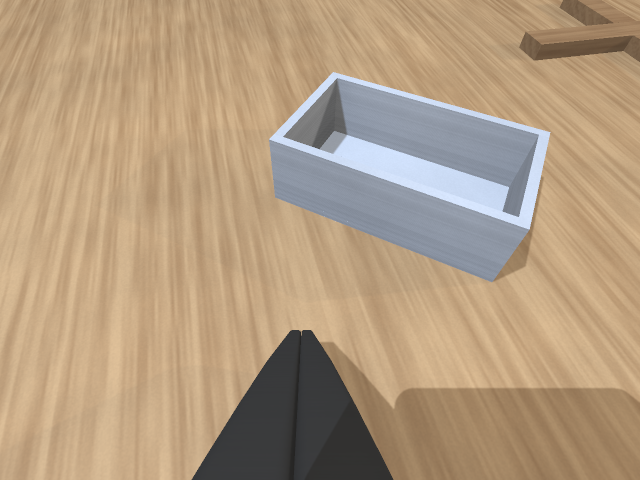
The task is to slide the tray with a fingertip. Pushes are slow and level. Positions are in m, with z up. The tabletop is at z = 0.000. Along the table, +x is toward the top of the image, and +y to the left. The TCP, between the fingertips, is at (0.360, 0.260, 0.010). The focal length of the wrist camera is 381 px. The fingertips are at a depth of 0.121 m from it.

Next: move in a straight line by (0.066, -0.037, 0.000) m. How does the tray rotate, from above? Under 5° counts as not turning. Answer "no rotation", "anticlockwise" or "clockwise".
no rotation

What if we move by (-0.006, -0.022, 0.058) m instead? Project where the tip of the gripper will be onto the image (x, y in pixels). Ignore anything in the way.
(411, 262)

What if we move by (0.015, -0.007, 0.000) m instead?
(322, 307)

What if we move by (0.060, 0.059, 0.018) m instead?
(146, 175)

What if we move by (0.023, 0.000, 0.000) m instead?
(303, 287)

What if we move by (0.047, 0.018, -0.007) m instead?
(259, 246)
